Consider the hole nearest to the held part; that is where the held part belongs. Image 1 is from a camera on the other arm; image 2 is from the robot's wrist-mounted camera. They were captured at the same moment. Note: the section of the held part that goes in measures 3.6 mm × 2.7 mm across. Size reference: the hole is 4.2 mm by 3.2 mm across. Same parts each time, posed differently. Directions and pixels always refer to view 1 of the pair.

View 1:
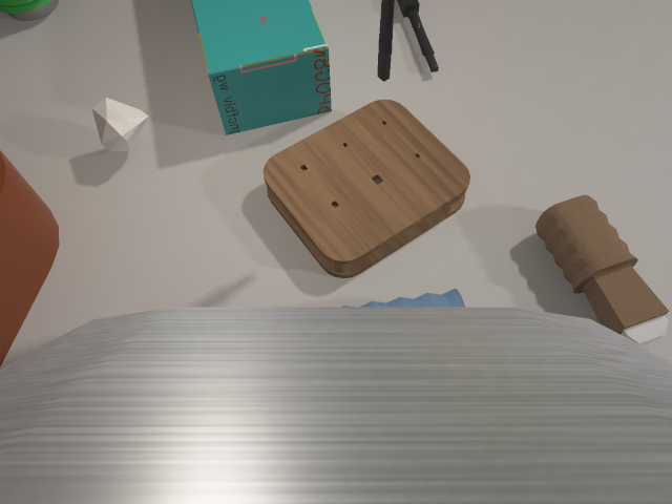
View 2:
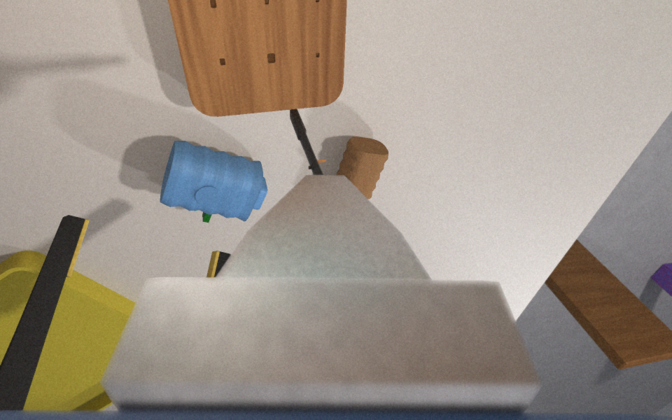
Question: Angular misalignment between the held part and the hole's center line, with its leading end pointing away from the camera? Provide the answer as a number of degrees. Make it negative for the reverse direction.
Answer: 0.0

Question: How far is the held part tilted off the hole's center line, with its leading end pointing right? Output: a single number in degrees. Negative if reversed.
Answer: 0.0

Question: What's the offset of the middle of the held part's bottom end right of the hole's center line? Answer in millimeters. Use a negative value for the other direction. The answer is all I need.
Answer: 0

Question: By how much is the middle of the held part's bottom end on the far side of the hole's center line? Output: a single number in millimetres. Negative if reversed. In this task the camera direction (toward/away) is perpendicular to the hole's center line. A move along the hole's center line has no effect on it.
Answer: 0

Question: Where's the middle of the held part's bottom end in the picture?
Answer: (383, 77)

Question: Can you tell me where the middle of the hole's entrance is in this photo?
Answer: (377, 179)

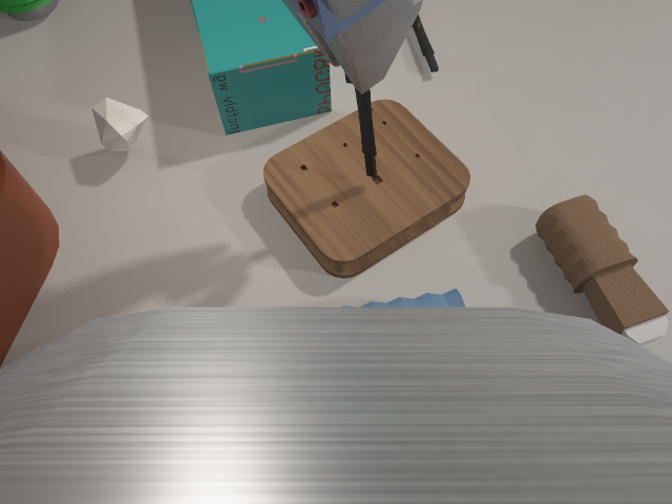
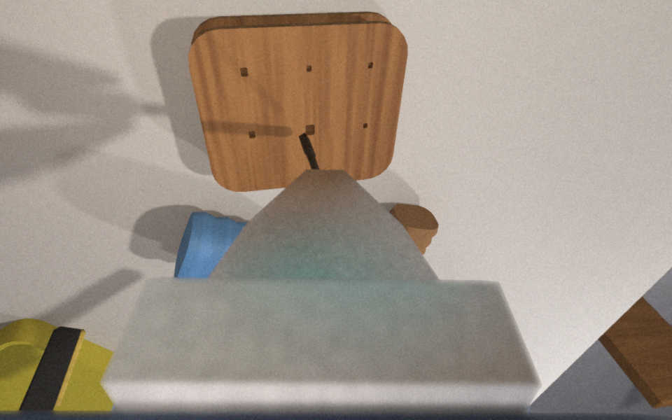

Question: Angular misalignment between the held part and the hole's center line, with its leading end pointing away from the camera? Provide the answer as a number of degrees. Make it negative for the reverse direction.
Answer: -7.1

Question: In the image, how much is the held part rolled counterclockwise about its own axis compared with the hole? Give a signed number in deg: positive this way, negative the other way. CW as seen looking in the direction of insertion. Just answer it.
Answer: 30.5

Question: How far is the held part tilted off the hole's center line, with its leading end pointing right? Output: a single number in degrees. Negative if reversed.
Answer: 6.4

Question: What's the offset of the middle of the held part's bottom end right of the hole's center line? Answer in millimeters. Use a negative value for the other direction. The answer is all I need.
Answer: -2

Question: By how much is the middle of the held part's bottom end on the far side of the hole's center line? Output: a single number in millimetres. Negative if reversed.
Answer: -2

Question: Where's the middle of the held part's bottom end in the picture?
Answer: (371, 174)

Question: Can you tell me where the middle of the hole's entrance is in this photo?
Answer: (377, 179)

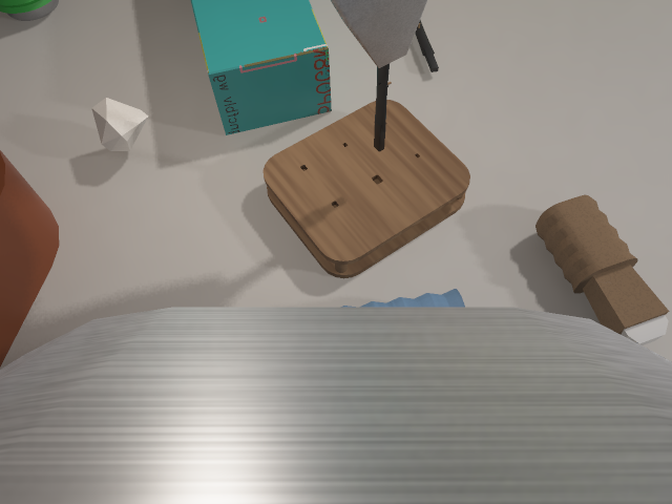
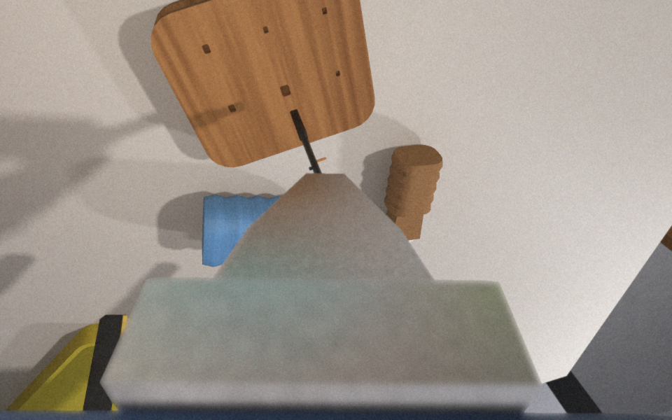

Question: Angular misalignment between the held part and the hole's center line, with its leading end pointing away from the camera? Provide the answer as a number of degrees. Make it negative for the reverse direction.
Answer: -0.1

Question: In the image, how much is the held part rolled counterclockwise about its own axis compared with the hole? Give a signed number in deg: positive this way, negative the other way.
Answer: 0.0

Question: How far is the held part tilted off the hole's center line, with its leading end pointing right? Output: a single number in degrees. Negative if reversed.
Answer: 0.4

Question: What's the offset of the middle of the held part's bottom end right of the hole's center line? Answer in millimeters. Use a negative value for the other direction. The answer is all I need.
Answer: 0

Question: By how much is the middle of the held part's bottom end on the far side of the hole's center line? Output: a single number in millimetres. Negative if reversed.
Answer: 0

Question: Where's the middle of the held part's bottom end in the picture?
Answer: (379, 147)

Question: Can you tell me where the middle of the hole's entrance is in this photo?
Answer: (377, 179)

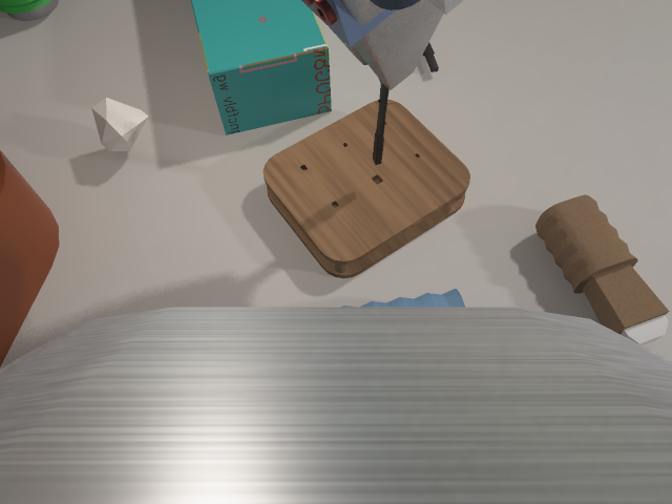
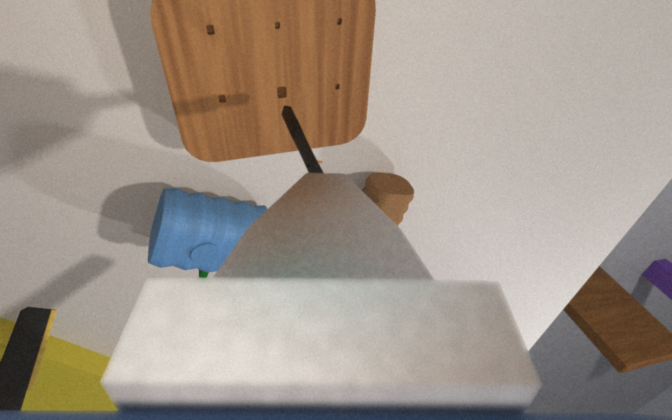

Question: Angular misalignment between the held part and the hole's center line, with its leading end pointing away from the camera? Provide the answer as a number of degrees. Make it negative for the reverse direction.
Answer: 0.7

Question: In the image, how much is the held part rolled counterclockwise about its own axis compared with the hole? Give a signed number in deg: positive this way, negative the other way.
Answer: -17.6

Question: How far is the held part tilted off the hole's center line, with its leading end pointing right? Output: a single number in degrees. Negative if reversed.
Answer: -1.8

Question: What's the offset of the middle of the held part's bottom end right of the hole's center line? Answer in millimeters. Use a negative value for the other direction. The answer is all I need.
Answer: -1

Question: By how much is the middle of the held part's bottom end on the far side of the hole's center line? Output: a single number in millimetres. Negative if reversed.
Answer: -1

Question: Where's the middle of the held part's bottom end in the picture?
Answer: (376, 160)

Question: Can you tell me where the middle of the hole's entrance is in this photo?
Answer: (377, 179)

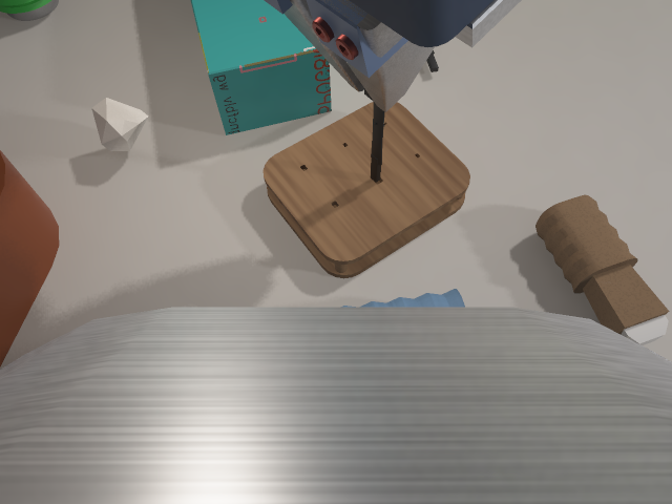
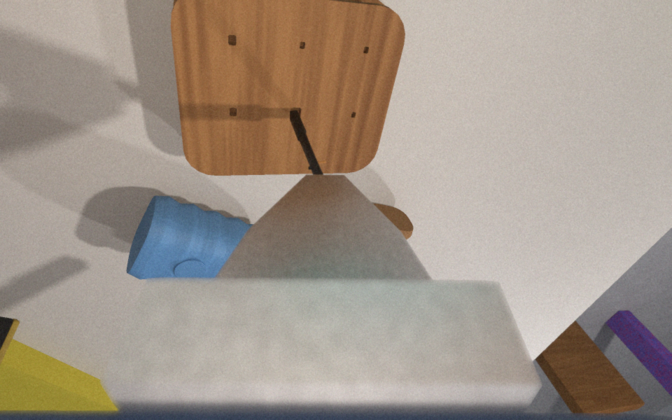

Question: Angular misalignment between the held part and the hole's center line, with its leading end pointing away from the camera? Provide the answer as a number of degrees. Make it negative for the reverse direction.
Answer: -0.5

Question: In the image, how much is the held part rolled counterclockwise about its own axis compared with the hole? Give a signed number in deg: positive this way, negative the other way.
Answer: 4.9

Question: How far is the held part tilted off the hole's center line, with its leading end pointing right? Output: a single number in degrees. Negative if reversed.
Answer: 0.1

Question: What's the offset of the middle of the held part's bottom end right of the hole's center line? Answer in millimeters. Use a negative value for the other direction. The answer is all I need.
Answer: -1

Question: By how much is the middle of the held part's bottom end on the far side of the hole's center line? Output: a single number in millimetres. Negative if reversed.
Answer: -1

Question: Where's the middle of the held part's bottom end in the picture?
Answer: (375, 178)

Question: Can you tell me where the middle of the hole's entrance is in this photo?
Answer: (377, 179)

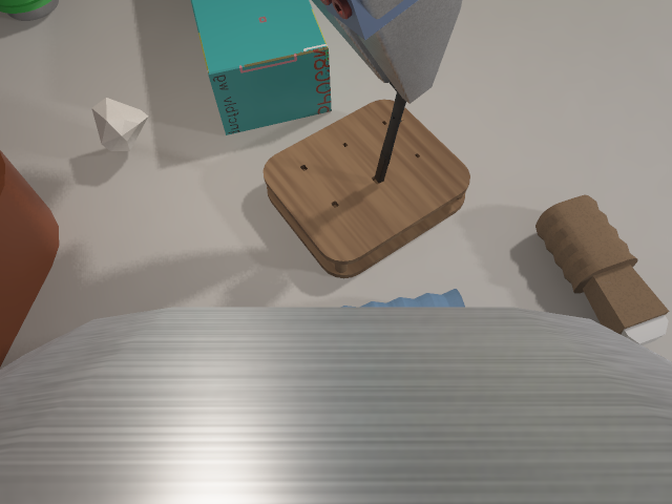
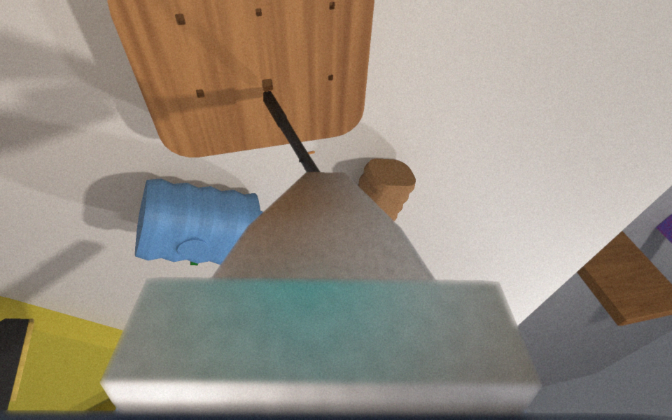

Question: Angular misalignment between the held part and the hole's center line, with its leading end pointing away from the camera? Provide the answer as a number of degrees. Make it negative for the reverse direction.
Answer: -6.3

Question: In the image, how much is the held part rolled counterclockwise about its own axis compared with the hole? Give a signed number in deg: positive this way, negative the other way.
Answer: -7.4

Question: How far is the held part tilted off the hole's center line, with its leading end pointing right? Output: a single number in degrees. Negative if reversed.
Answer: -8.1

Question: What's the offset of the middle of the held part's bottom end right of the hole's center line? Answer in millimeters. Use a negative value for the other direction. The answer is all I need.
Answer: 1

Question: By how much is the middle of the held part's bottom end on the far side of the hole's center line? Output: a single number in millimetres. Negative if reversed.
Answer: -2

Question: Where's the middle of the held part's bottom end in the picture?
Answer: (379, 179)

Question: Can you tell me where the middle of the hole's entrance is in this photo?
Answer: (377, 179)
